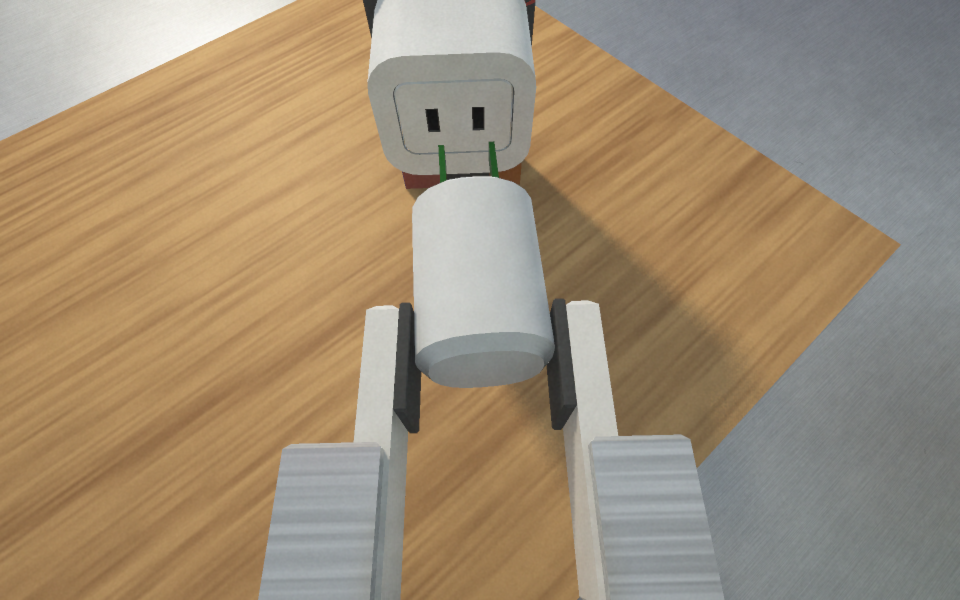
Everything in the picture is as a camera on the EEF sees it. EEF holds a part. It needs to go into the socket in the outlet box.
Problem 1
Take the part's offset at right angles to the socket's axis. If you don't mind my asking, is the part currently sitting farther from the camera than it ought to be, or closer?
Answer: closer

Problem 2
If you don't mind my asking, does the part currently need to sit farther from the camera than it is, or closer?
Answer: farther

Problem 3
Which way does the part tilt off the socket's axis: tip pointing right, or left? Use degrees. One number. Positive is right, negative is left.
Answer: -2.4

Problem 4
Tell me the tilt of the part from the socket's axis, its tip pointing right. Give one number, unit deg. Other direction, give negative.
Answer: -2.4

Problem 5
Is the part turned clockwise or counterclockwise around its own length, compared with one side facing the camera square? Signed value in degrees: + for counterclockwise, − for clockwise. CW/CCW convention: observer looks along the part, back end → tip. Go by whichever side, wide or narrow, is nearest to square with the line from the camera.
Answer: -1.5

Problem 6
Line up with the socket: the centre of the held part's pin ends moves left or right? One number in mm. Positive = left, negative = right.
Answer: 3

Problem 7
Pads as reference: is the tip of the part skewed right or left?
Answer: left
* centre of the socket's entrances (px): (455, 119)
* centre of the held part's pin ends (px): (466, 151)
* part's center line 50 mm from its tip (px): (482, 328)
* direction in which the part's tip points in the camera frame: [-0.08, -0.89, 0.46]
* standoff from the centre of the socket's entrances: 16 mm
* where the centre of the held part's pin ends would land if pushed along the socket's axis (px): (465, 108)
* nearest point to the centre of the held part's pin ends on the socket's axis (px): (456, 162)
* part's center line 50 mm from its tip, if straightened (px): (472, 328)
